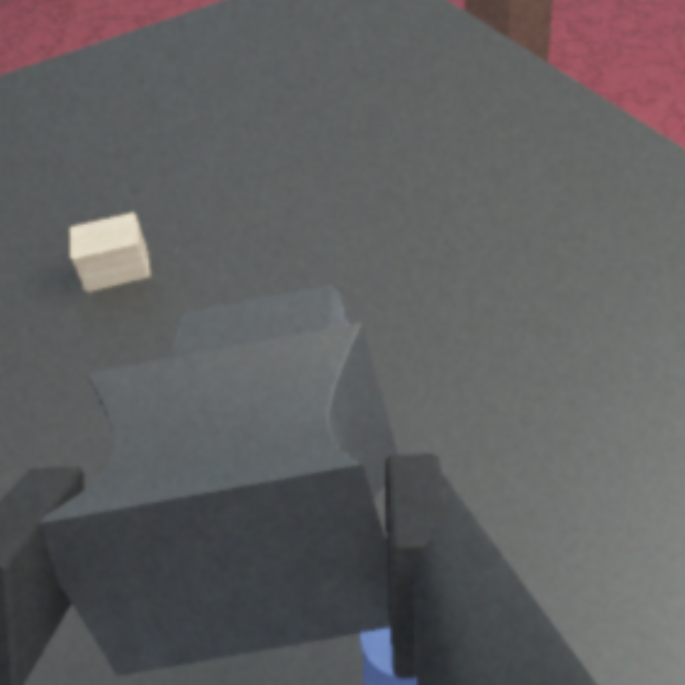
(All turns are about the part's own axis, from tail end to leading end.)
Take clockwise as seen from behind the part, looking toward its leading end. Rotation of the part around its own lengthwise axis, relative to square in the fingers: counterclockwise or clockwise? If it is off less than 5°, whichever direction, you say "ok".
counterclockwise
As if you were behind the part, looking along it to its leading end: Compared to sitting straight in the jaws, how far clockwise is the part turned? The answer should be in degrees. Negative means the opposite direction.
-11
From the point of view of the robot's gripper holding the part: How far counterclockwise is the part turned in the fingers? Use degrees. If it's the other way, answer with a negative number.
11
